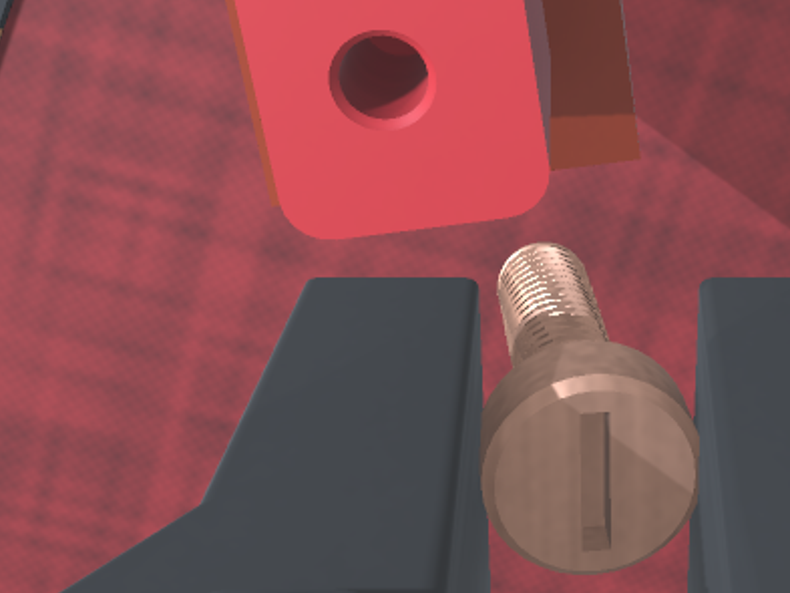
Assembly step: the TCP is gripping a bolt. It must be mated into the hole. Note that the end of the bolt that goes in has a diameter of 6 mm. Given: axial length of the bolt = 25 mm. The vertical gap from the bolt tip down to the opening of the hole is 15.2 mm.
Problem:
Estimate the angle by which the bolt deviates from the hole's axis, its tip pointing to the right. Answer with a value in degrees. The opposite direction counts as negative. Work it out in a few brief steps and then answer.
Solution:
Tip at (541,282)
20 mm back along its center line: (581,430)
If it were straight, that would be at (537,455)
The difference has a component of 39.0 px to the right
At about 18.64 px/mm, that's 39.0 / 18.64 = 2.1 mm
Its back end leans asin(2.1 / 20) = 6° that way, so its tip points to the left
Answer: -6
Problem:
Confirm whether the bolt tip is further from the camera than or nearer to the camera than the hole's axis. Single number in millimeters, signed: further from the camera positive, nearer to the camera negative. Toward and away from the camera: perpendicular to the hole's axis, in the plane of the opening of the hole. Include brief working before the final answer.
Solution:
Tip at (541,282), hole at (382,80)
Gap along the axis ≈ 15.2 mm
Pushed straight in, it lands at (544,186)
Its miss has a component of 81.4 px further from the camera
Scale that way ≈ 12.66 px/mm
Offset = 81.4 / 12.66 = 6.4 mm
Answer: 6.4
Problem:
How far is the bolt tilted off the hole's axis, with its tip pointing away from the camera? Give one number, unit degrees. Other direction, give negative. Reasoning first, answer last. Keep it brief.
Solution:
Tip at (541,282)
20 mm back along its center line: (581,430)
If it were straight, that would be at (537,455)
The difference has a component of 28.8 px nearer to the camera
At about 16.12 px/mm, that's 28.8 / 16.12 = 1.8 mm
Its back end leans asin(1.8 / 20) = 5° that way, so its tip points further from the camera
Answer: 5
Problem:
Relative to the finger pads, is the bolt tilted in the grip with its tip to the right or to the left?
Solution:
left
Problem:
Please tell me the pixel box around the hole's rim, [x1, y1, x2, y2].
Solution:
[337, 38, 427, 122]
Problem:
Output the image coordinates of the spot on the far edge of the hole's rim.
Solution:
(377,122)
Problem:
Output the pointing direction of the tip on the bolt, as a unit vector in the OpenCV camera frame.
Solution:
[-0.13, -0.29, 0.95]
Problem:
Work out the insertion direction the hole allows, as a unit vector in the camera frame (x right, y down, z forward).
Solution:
[-0.02, -0.36, 0.93]
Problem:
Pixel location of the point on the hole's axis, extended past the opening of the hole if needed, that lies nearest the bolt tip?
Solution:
(357,164)
